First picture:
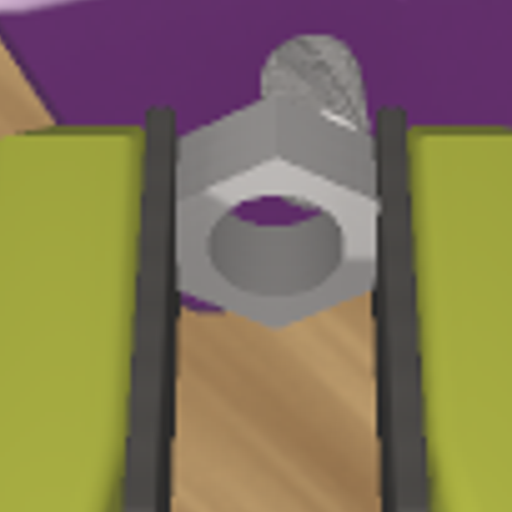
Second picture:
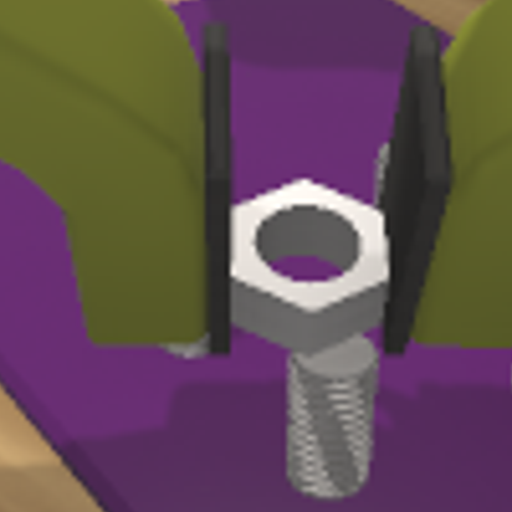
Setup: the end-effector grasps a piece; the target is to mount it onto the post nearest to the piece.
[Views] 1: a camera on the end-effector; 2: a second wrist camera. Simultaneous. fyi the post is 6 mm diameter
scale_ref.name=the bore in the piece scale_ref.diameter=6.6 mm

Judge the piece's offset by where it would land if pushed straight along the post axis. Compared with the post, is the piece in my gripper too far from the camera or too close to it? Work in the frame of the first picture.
It's too close to the camera.
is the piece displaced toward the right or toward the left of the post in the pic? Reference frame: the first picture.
toward the left
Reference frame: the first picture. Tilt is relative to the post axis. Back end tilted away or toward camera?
away
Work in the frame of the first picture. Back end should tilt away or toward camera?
toward
